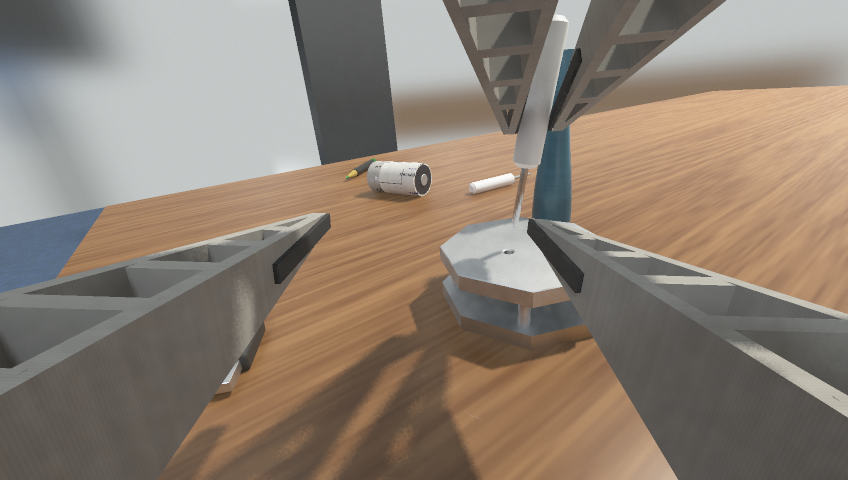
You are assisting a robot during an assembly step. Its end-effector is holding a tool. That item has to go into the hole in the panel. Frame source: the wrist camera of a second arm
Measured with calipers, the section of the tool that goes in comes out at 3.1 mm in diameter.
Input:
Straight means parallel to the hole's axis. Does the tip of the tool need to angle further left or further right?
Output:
Further right
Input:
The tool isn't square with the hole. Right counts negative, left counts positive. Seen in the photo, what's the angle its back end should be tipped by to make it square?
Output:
9°
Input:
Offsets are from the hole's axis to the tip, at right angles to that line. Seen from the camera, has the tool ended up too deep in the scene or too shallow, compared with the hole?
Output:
Too deep
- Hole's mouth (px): (508, 251)
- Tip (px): (513, 229)
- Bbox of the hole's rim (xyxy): [503, 249, 513, 253]
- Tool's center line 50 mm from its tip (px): (535, 114)
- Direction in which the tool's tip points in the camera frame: [-0.06, 0.90, 0.42]
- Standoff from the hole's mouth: 9.2 mm
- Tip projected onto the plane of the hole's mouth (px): (513, 247)
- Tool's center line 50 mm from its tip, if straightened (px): (515, 114)
